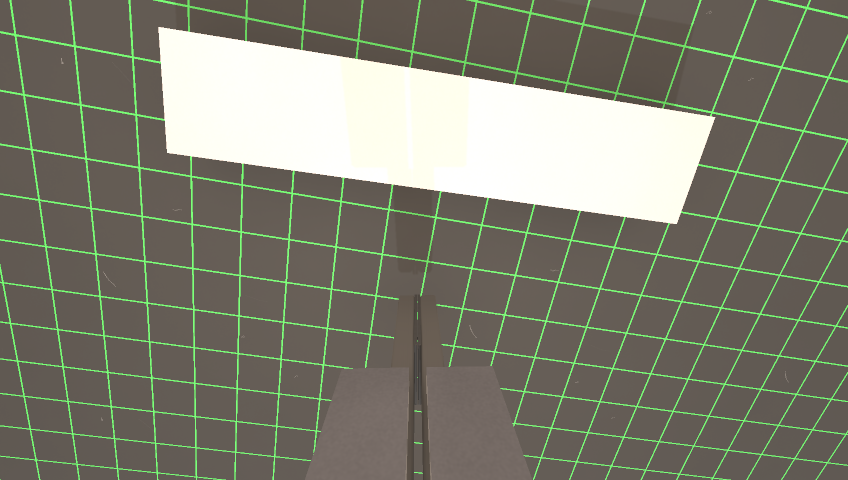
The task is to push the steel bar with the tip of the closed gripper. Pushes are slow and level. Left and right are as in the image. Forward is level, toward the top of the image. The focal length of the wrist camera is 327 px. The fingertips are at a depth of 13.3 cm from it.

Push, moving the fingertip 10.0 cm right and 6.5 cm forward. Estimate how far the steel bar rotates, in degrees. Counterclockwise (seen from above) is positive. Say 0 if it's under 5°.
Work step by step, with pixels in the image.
The push goes from [417, 318] to [695, 154].
In the image, it goes mostly right.
The center of mass is at [440, 135].
The push's line passes below the center of mass.
Pushing right, below the center of mass, turns it counterclockwise.
Answer: 16
